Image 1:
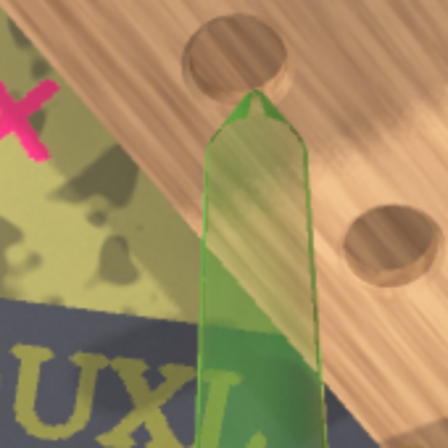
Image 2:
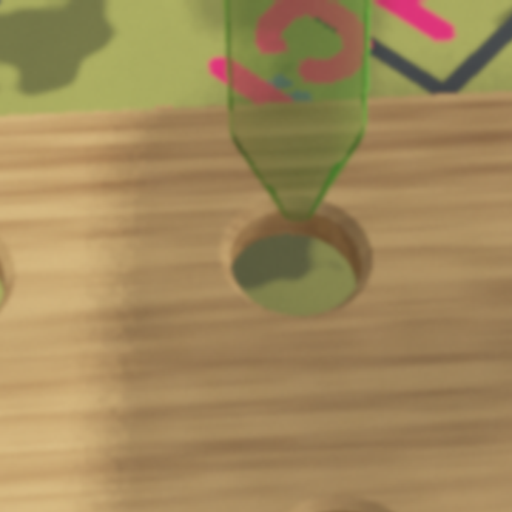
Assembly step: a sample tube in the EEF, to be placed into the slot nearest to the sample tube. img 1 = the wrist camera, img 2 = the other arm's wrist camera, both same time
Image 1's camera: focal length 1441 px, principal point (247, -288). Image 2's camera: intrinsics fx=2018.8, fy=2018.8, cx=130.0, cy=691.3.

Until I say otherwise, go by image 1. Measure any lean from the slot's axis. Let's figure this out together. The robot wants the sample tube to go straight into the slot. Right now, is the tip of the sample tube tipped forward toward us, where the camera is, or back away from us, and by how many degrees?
Forward toward us, 7.0 degrees.
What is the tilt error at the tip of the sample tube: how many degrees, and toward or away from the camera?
7.0° toward the camera
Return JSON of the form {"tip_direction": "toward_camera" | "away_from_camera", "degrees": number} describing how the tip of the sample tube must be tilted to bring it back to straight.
{"tip_direction": "away_from_camera", "degrees": 7.0}
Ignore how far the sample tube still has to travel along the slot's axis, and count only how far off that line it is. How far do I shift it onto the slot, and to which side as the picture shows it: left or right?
1 mm to the left
